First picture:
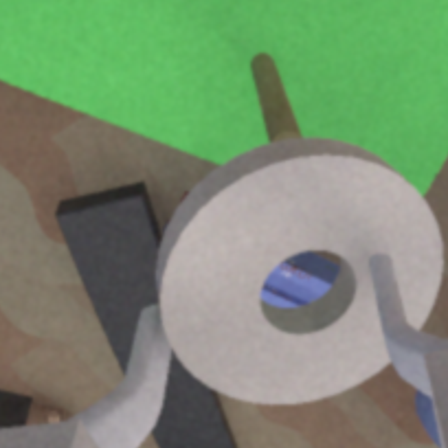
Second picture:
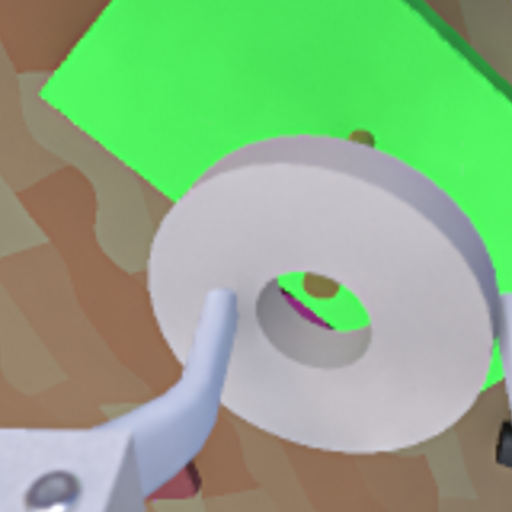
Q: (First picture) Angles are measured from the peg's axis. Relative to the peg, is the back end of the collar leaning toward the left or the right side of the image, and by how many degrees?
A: Toward the right side, 8 degrees
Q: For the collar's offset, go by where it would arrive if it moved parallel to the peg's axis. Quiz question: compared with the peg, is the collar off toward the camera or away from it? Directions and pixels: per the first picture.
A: Away from it
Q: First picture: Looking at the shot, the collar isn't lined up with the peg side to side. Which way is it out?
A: Left
